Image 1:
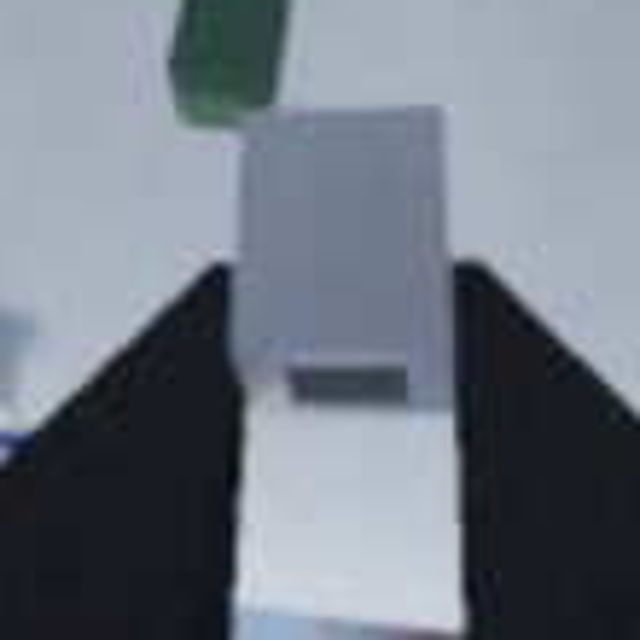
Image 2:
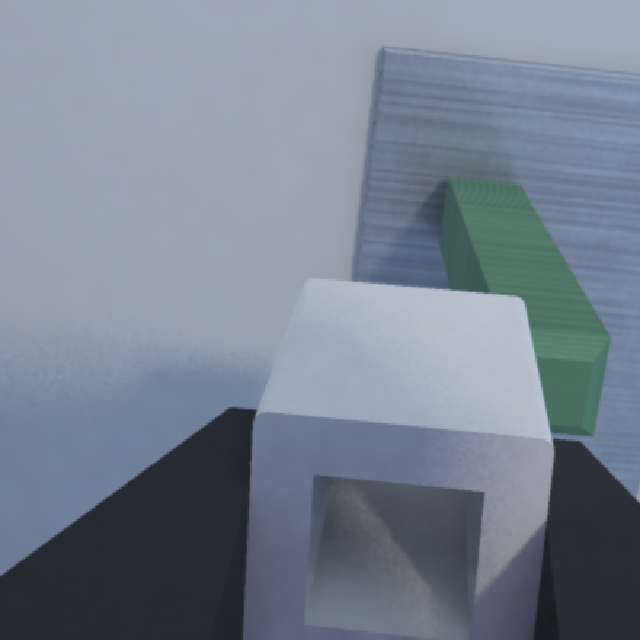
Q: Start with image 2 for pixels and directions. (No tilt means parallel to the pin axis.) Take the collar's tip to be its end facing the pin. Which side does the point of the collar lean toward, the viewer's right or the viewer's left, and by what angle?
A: The viewer's right, 5°
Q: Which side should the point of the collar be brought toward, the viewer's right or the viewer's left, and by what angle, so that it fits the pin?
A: The viewer's left, 5°
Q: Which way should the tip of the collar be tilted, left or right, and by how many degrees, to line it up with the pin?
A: Left, 5 degrees
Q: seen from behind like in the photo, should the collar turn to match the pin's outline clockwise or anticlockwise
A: clockwise
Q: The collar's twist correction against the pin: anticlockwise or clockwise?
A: The twist correction is clockwise.
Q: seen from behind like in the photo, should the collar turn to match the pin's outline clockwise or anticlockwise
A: clockwise
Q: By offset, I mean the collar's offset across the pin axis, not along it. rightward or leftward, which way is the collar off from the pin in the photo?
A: leftward
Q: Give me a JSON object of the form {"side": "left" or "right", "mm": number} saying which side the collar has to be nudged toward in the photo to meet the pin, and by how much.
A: {"side": "right", "mm": 11.2}
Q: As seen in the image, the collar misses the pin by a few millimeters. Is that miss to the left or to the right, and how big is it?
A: To the left, 11.2 mm
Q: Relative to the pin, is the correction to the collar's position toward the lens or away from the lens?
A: Away from the lens
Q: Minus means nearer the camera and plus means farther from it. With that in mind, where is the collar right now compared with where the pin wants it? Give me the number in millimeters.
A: -4.9 mm
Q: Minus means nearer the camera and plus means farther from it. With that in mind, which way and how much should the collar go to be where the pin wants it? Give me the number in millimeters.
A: +4.9 mm
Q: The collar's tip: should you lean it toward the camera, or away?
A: toward
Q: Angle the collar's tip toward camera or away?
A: toward
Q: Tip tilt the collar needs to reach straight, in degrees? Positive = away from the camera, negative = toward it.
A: -2°
